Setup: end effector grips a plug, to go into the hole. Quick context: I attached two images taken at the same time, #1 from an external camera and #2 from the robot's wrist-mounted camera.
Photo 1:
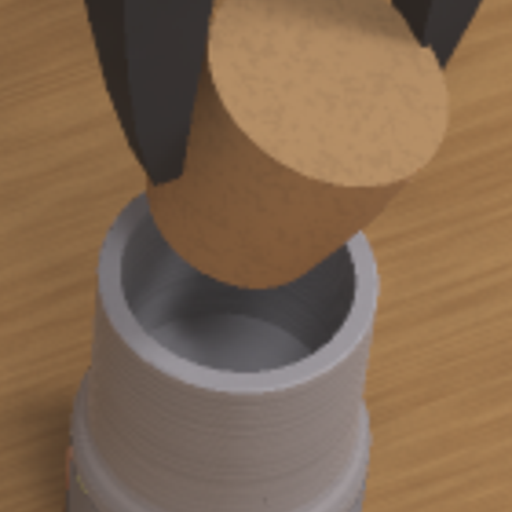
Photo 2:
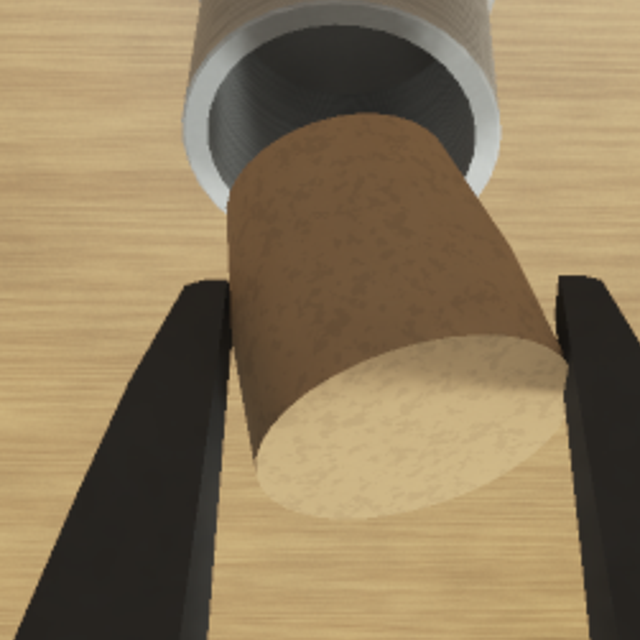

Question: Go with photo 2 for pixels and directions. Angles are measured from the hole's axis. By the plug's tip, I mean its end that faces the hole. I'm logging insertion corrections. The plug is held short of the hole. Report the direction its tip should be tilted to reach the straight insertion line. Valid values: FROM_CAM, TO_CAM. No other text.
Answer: FROM_CAM

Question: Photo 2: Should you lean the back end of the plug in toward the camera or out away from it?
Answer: toward

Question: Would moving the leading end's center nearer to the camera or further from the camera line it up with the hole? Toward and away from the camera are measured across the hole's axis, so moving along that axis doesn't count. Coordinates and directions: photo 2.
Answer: Further

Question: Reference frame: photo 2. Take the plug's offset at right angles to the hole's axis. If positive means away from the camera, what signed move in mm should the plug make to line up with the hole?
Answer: +2.3 mm

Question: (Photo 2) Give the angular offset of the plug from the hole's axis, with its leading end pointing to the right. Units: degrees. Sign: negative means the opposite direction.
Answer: -15.4
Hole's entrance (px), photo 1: (237, 275)
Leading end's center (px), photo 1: (236, 205)
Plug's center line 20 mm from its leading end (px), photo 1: (293, 126)
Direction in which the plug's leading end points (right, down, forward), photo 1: [-0.26, 0.55, 0.80]
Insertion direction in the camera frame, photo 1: [0.05, 0.62, 0.78]
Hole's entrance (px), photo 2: (342, 140)
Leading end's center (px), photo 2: (339, 196)
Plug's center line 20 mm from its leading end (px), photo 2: (386, 338)
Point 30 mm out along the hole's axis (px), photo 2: (337, 315)
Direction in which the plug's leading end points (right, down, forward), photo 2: [-0.28, -0.81, 0.52]
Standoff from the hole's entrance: 13.3 mm
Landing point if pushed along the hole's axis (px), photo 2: (341, 124)
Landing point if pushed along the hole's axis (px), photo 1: (230, 262)

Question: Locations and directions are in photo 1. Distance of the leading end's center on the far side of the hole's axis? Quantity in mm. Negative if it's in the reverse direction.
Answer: +2.0
